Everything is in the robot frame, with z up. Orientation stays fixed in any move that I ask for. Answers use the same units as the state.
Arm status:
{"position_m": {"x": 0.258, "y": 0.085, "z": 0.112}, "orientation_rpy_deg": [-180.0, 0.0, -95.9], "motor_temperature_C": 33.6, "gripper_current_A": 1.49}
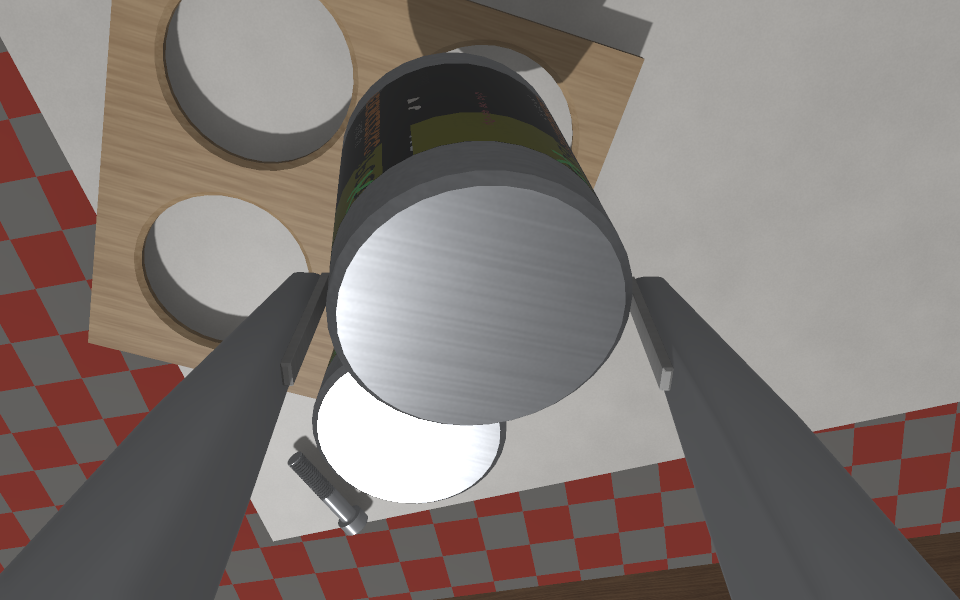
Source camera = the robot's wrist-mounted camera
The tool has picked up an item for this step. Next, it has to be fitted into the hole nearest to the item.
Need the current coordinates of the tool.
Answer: {"x": 0.258, "y": 0.085, "z": 0.112}
